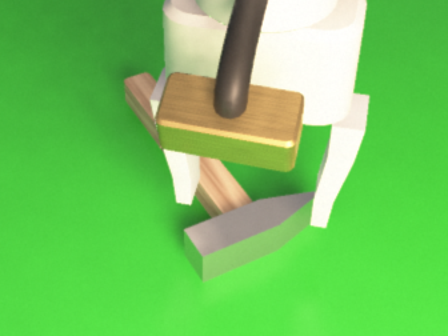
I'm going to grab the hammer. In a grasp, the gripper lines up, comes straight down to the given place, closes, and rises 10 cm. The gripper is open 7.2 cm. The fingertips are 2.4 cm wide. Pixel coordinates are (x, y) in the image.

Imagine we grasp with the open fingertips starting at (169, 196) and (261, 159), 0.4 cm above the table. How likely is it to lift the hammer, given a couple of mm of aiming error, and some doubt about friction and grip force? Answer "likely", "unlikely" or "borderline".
likely
